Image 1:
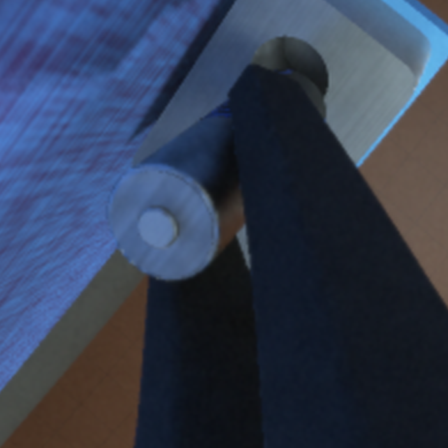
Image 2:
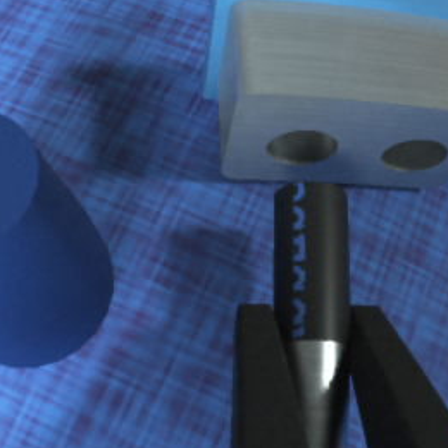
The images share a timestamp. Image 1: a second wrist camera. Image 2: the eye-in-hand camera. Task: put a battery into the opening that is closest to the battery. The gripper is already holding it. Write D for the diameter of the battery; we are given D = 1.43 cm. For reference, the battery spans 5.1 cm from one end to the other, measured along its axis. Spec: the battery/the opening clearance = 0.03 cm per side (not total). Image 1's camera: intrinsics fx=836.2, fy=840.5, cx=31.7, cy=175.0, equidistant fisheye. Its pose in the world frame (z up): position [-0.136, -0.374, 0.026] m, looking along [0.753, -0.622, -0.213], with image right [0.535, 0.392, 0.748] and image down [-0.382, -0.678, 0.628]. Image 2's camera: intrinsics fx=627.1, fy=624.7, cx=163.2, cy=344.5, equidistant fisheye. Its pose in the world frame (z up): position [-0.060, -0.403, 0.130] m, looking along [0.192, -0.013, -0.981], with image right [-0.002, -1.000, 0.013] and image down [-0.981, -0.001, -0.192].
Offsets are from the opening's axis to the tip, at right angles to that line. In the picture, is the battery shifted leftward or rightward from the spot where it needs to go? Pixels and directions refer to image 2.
It's shifted rightward.
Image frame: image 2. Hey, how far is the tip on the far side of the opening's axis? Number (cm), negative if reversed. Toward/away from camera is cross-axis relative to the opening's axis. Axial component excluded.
-0.35
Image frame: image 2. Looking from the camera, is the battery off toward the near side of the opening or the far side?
Near side
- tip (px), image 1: [285, 111]
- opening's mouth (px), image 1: [288, 76]
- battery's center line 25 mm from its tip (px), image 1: [235, 157]
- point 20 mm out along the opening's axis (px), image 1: [253, 113]
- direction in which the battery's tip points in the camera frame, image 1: [0.54, -0.32, 0.78]
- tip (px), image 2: [310, 195]
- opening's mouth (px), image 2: [302, 148]
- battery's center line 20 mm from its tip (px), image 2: [311, 295]
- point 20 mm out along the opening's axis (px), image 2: [309, 238]
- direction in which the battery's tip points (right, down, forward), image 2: [0.05, -0.99, 0.15]
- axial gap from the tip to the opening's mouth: 1.24 cm
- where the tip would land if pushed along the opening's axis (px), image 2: [305, 139]
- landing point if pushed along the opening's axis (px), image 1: [304, 88]
